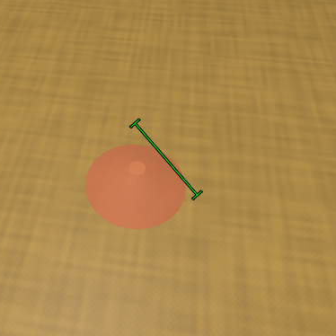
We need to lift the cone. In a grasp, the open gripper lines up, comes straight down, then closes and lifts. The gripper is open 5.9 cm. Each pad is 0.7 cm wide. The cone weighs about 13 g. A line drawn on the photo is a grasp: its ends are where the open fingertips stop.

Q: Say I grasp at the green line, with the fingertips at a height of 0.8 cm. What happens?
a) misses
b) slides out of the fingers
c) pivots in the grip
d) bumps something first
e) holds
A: a
